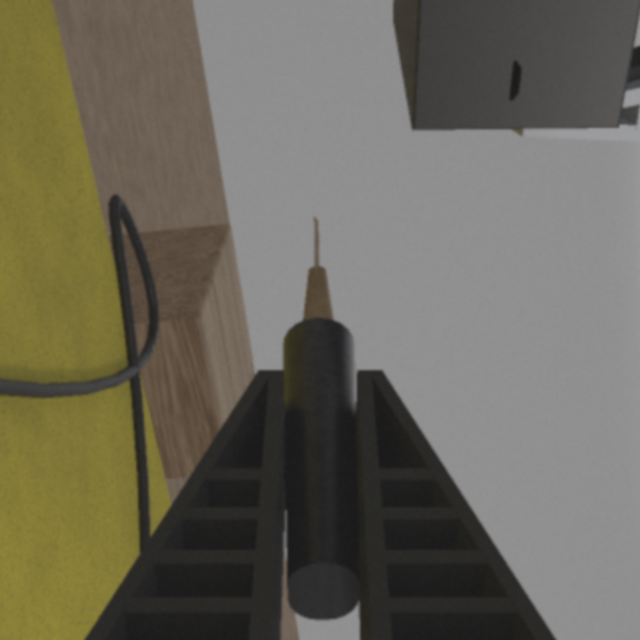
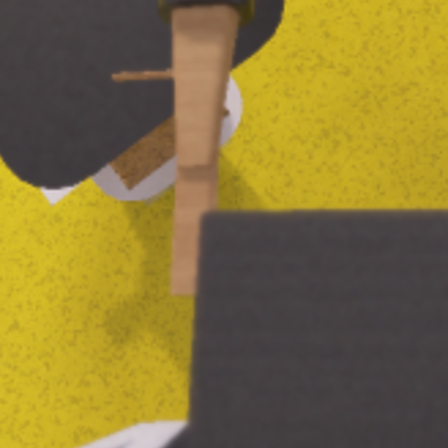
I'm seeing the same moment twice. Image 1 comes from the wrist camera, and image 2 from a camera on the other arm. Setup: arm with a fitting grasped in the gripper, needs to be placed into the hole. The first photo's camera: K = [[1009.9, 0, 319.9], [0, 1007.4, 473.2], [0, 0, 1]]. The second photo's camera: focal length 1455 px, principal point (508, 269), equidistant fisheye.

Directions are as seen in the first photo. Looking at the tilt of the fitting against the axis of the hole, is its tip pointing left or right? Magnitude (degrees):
0°
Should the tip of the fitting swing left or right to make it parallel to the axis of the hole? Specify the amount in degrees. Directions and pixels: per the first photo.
0°
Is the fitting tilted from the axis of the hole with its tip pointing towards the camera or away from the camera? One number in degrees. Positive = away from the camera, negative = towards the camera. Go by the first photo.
-1
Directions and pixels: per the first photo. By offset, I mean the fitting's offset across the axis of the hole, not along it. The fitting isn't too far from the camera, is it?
Yes, it is.
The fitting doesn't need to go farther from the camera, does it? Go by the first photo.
No, it doesn't.
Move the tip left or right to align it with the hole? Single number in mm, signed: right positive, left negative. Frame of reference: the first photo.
30.9
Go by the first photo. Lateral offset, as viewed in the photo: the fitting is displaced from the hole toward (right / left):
Left
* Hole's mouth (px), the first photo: (515, 81)
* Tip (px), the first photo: (316, 230)
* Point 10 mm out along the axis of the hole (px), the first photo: (527, 108)
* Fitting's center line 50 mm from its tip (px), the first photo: (320, 452)
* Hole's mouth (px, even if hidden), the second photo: (330, 258)
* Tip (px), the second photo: (190, 294)
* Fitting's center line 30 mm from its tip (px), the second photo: (204, 25)
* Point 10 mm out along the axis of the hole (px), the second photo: (336, 143)
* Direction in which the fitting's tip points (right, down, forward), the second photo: [0.01, 0.97, -0.22]
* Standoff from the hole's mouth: 3.0 mm
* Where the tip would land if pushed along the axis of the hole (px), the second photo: (189, 322)
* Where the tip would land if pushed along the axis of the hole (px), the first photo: (316, 221)
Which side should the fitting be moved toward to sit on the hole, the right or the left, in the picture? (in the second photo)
right
